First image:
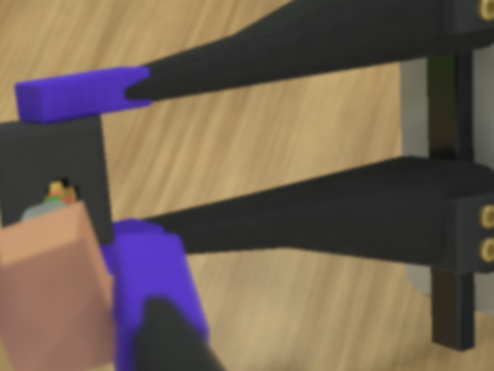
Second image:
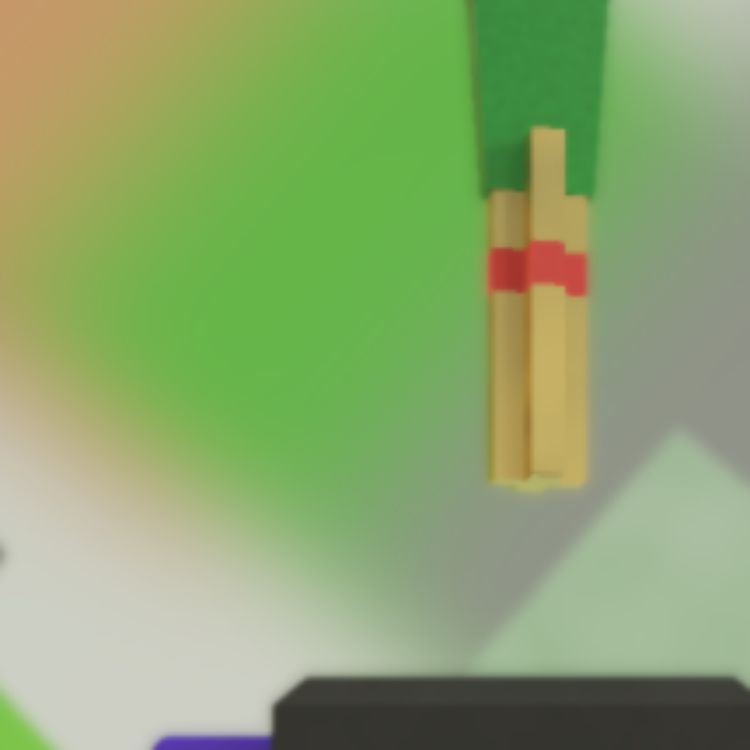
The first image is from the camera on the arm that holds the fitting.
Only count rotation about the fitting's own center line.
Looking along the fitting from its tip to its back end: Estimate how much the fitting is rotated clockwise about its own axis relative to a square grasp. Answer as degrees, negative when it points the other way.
+20
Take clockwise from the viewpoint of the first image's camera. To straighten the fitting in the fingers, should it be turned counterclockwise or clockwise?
Clockwise
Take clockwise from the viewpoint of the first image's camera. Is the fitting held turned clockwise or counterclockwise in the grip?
Counterclockwise
